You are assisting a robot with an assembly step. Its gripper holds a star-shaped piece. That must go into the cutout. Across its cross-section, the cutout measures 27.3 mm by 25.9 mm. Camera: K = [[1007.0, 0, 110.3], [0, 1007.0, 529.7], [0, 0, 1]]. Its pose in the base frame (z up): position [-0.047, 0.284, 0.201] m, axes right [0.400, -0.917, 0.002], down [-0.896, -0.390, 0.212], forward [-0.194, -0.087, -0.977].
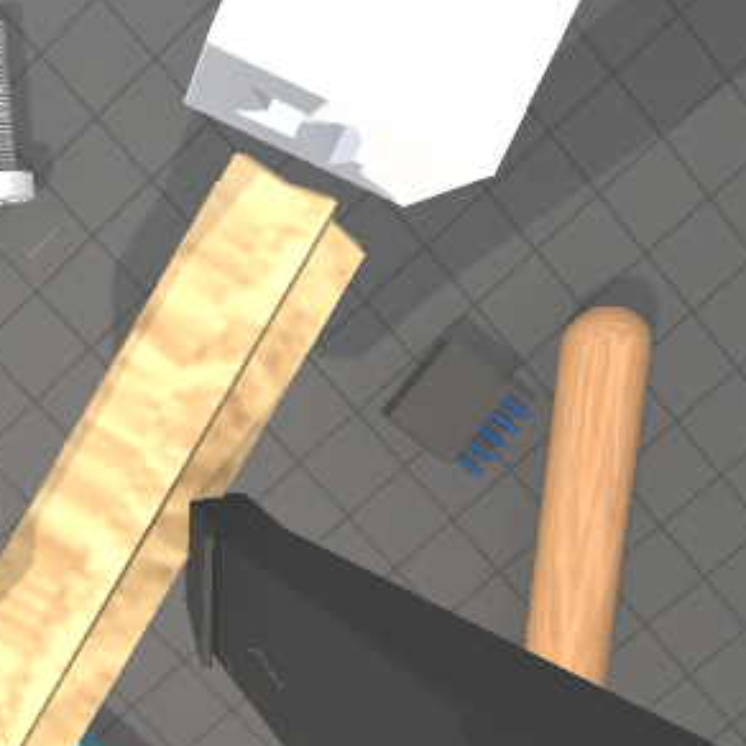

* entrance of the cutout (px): (319, 136)
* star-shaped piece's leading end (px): (291, 201)
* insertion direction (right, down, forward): [0.40, -0.90, -0.19]
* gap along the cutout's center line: 0.89 cm
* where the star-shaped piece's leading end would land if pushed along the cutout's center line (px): (320, 138)
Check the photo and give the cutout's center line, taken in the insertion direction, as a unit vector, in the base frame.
[1.00, 0.00, 0.00]
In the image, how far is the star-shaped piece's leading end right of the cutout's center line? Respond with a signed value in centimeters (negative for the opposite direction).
0.02
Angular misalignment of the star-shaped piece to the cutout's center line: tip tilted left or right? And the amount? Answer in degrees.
right, 6°
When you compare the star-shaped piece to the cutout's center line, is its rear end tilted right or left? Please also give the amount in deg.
left, 6°
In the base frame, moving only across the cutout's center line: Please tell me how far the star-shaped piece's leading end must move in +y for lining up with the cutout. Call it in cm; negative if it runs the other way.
0.04
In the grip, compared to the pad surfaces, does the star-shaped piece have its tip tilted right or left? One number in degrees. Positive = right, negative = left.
30
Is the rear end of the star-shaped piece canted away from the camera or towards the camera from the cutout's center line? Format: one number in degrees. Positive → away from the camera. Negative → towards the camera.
-8
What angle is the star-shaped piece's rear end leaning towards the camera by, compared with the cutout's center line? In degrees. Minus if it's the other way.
8
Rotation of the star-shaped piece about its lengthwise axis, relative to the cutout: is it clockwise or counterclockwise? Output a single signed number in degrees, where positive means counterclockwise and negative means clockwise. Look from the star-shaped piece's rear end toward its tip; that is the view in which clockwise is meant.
0
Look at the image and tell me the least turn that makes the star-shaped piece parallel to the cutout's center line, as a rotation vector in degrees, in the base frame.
[0, -8, 7]
